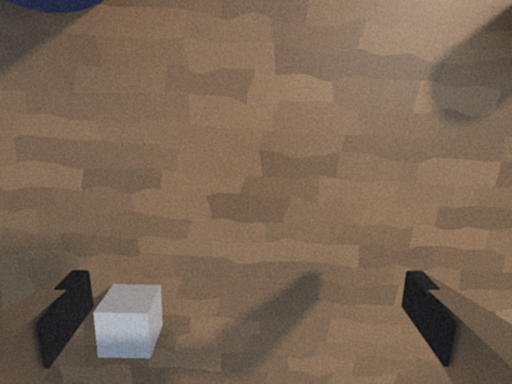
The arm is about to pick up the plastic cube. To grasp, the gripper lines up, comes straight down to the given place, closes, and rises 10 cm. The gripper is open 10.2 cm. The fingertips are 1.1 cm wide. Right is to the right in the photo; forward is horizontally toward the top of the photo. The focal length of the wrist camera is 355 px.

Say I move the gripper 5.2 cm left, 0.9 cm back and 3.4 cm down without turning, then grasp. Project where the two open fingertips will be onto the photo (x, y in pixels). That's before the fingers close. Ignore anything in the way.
(5, 265) and (247, 265)

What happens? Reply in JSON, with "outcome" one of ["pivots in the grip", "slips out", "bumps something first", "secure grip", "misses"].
{"outcome": "misses"}
